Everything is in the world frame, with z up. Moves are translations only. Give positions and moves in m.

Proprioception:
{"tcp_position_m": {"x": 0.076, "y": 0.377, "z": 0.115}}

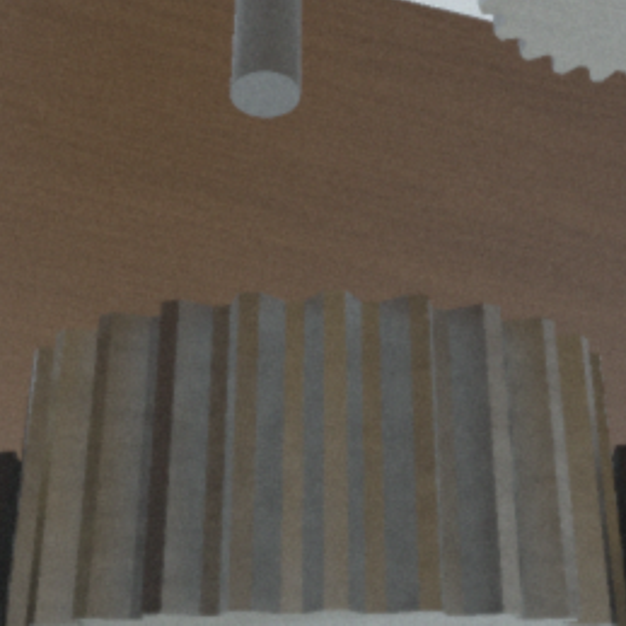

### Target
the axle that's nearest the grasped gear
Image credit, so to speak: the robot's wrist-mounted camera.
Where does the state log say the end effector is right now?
{"x": 0.076, "y": 0.377, "z": 0.115}
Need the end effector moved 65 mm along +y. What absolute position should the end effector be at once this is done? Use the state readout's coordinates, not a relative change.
{"x": 0.076, "y": 0.442, "z": 0.115}
